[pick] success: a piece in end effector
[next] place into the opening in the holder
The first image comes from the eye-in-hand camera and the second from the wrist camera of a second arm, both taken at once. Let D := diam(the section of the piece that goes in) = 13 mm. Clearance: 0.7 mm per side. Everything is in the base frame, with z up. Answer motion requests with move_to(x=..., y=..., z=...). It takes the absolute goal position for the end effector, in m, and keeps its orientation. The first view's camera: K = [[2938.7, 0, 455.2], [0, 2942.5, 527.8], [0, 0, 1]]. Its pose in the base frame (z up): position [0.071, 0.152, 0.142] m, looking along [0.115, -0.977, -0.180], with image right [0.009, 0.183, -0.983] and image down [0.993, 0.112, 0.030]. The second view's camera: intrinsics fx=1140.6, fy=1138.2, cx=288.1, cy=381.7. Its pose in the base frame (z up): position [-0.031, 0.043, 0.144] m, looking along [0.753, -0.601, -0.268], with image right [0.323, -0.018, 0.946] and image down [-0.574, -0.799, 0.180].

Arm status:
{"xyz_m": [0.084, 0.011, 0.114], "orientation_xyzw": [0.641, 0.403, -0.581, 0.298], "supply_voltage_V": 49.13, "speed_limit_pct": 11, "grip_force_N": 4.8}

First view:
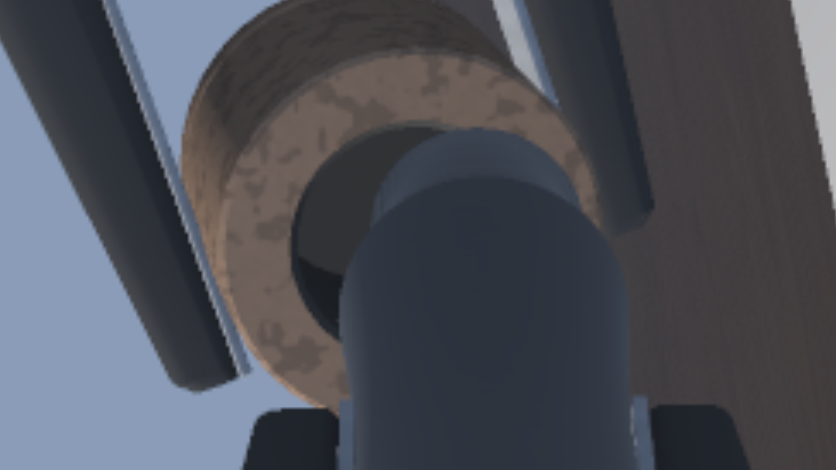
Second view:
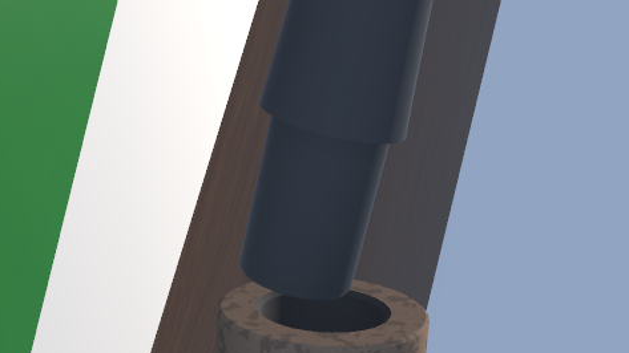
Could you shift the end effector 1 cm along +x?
move_to(x=0.094, y=0.011, z=0.114)
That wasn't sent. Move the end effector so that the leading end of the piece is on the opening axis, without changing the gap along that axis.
move_to(x=0.086, y=0.011, z=0.117)
